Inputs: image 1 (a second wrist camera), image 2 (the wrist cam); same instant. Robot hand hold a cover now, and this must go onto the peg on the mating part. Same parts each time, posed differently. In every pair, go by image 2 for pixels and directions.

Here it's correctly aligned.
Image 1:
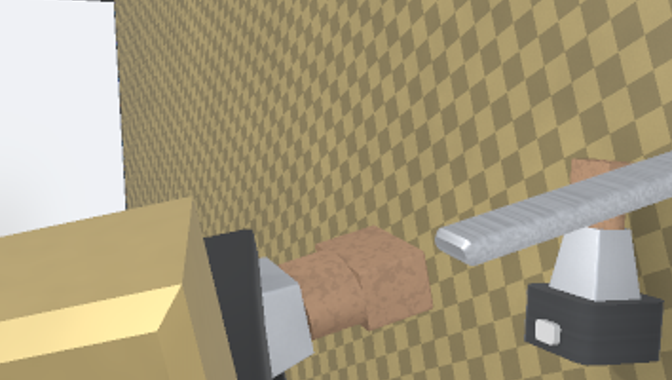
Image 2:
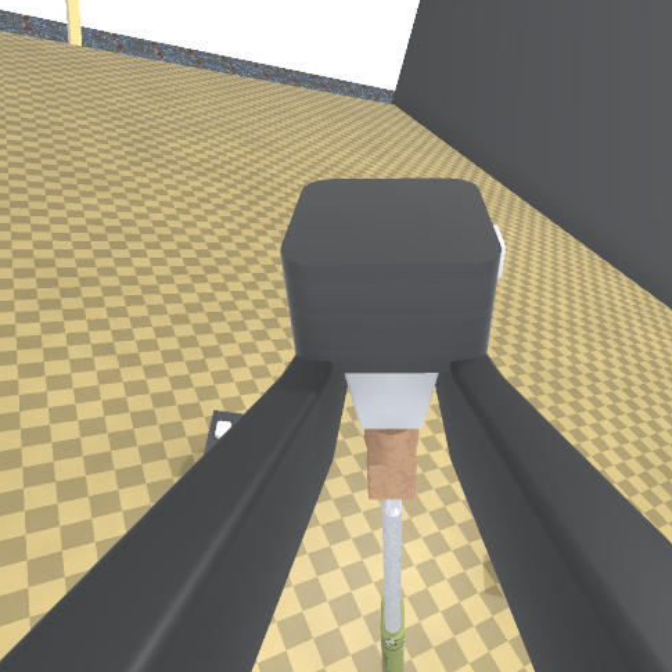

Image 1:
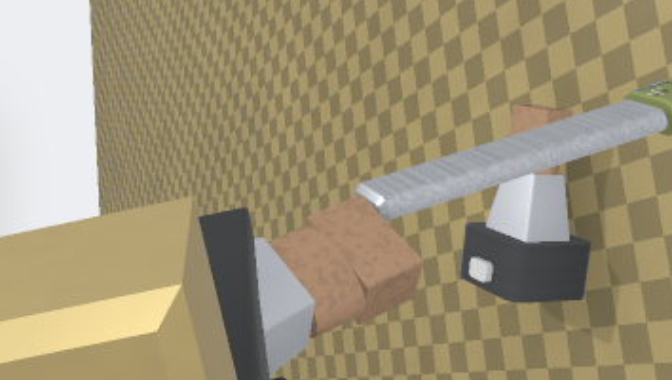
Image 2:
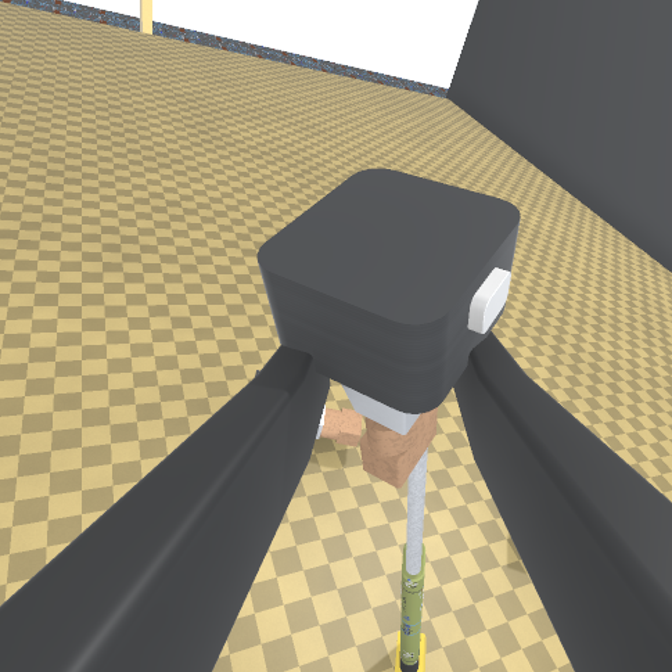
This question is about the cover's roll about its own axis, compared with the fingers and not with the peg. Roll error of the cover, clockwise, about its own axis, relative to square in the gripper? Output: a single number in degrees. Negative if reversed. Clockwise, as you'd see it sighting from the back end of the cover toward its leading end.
32
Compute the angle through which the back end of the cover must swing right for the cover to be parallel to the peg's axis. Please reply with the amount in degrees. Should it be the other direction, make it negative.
1
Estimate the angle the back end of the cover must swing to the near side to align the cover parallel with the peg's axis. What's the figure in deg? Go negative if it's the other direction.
-9
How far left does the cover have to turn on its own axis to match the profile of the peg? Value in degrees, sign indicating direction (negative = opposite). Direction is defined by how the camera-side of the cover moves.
-26
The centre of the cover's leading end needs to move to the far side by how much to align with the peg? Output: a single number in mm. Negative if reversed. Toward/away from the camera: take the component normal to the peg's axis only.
10.2
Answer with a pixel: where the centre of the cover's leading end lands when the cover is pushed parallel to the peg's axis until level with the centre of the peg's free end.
x=400, y=455

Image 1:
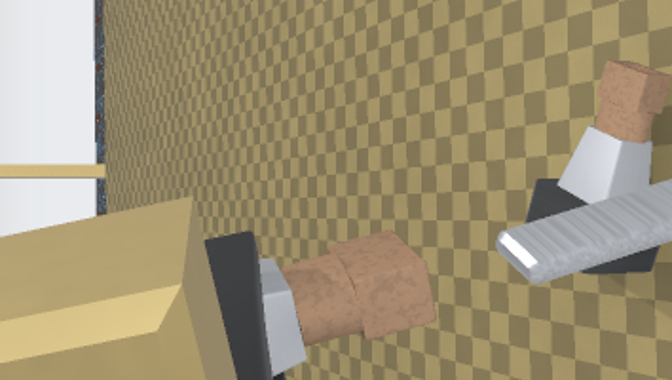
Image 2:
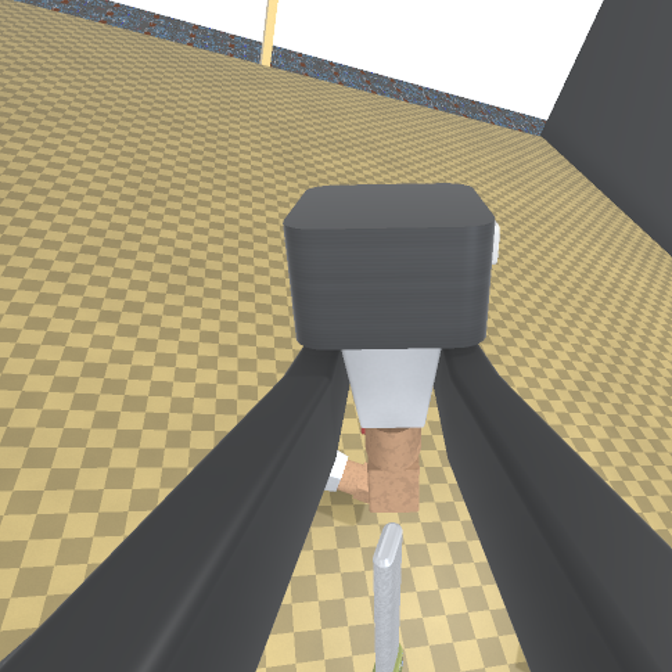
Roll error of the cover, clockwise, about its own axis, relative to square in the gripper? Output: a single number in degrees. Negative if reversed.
0
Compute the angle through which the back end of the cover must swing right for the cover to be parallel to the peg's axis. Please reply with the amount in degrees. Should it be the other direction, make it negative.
1
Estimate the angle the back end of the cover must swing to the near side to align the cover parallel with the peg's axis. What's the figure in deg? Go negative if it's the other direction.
7
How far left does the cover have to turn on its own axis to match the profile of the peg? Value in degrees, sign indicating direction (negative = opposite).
16
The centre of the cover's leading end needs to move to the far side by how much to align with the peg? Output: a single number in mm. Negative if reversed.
-4.0
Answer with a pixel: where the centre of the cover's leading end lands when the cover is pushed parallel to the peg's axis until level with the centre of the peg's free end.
x=393, y=527
